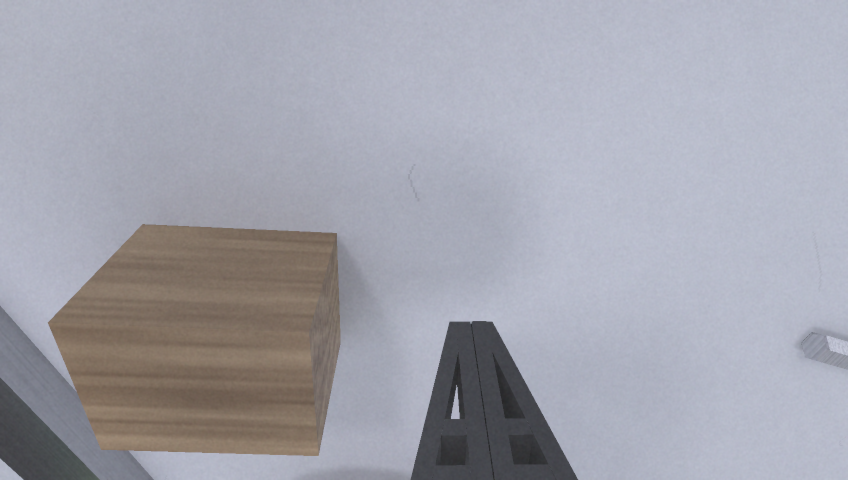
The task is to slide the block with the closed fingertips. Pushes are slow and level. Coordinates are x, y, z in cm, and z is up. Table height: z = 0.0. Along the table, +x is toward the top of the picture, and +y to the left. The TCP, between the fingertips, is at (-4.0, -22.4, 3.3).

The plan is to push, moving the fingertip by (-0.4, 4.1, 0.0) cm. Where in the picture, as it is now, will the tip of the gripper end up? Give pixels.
(274, 350)

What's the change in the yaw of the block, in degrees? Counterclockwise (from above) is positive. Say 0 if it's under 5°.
7

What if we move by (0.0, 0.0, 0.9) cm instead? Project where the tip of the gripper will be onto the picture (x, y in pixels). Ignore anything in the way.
(473, 365)

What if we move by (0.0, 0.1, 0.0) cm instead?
(462, 335)
